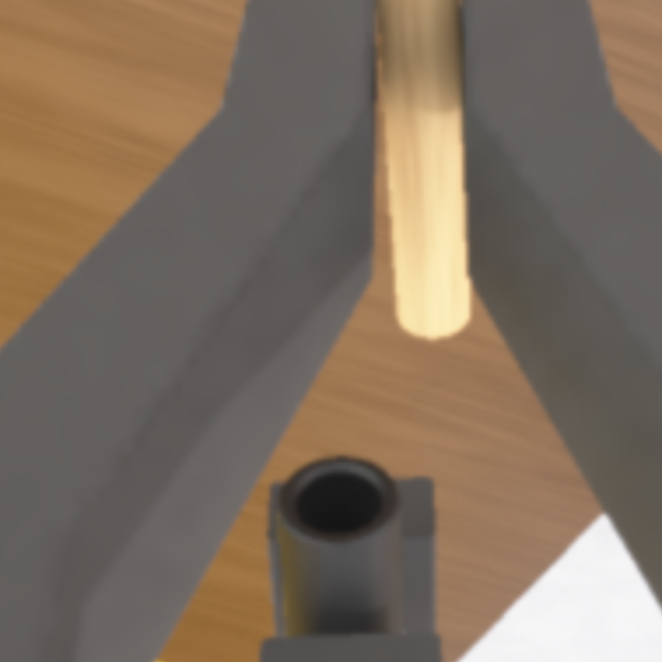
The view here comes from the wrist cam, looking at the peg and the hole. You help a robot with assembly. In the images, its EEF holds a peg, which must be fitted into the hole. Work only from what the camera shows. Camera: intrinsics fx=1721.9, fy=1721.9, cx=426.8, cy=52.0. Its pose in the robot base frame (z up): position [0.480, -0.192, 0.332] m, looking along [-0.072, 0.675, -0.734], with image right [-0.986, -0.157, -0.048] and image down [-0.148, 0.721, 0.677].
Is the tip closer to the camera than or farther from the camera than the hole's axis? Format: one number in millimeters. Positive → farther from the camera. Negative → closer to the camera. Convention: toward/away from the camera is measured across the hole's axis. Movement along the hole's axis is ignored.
+0.3
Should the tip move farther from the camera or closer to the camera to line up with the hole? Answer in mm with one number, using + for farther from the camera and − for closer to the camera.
-0.3
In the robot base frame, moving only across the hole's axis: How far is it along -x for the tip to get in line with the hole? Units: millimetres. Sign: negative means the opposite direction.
-10.1
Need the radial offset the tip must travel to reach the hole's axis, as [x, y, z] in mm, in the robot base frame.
[10.1, 1.5, 1.2]
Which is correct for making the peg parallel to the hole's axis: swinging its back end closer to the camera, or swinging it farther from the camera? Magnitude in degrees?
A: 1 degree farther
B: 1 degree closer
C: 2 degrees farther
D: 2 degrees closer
C
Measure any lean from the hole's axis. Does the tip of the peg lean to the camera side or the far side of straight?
It leans to the far side, by 2°.
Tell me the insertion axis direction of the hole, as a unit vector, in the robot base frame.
[-0.17, 0.97, 0.20]
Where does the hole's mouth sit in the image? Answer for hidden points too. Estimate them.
[338, 498]
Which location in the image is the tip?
[433, 312]
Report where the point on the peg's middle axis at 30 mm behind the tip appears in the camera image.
[420, 61]
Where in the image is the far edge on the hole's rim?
[339, 467]
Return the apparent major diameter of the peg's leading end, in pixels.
71 px
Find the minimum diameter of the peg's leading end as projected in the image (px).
48 px
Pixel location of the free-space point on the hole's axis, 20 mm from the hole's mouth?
[332, 354]
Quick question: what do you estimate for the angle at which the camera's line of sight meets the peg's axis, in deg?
48 degrees
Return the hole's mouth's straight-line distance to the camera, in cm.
19.0 cm
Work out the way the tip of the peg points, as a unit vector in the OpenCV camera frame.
[0.04, 0.84, 0.55]
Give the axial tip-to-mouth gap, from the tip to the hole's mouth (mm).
24.8 mm
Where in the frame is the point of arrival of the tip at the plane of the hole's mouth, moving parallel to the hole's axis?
[434, 492]
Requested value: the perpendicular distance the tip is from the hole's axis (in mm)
10.3 mm
